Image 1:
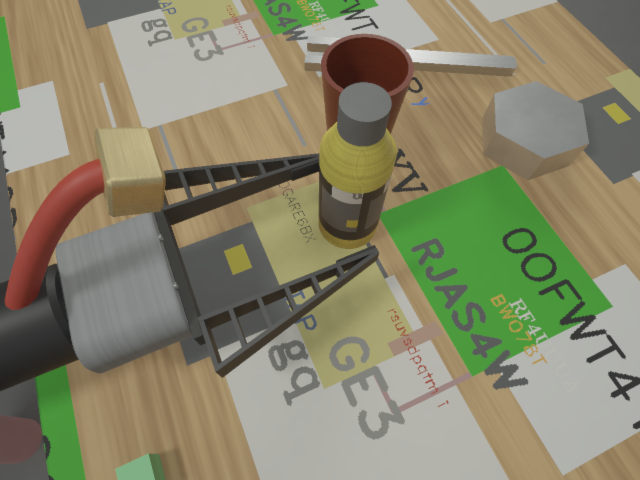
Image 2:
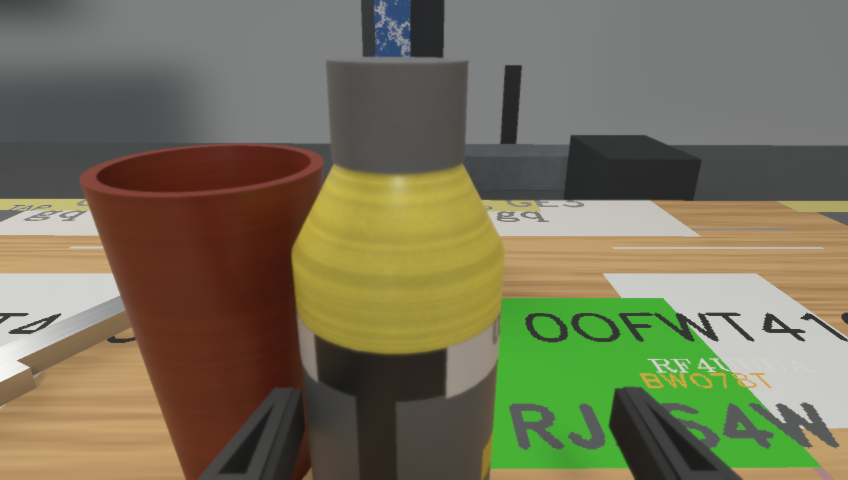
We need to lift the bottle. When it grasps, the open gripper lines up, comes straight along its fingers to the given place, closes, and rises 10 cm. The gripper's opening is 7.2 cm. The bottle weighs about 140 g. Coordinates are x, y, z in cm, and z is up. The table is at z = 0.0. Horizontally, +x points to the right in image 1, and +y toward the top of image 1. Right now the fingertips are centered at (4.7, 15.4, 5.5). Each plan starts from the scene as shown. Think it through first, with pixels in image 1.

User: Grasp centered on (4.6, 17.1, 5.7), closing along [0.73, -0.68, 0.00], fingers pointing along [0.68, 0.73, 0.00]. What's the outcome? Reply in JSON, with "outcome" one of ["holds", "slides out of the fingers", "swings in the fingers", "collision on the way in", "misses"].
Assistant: Open fingertips: (309, 151) and (388, 211)
Their height above the table: 5.7 cm
Way in: clear.
The fingers overlap it by 2.1 cm from their tips.
Width at the pads: 4.6 cm
Once gripped, the pads press on it about 5° from head-on.
Weight: about 140 g
Center of mass: (353, 182)
The pads can hold that.
Answer: {"outcome": "holds"}

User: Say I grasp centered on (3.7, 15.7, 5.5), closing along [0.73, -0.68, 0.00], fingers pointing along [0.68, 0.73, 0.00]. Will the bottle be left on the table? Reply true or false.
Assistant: Open fingertips: (296, 169) and (375, 231)
Their height above the table: 5.5 cm
Way in: clear.
The fingers overlap it by 0.5 cm from their tips.
They meet a corner or a slope.
That's too steep for friction to hold.
Answer: true

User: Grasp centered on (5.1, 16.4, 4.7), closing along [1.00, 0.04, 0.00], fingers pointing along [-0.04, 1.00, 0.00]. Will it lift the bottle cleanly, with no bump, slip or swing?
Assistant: Open fingertips: (300, 199) and (403, 196)
Their height above the table: 4.7 cm
Way in: clear.
The fingers overlap it by 1.7 cm from their tips.
Width at the pads: 4.4 cm
Once gripped, the pads press on it about 20° from head-on.
Weight: about 140 g
Center of mass: (353, 182)
The pads can hold that.
Answer: Yes.

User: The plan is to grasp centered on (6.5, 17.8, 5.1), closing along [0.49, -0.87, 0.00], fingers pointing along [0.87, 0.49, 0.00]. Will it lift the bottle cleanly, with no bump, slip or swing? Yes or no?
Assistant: Open fingertips: (346, 142) and (401, 216)
Their height above the table: 5.1 cm
Way in: a finger hits the cup at (337, 133).
Answer: No
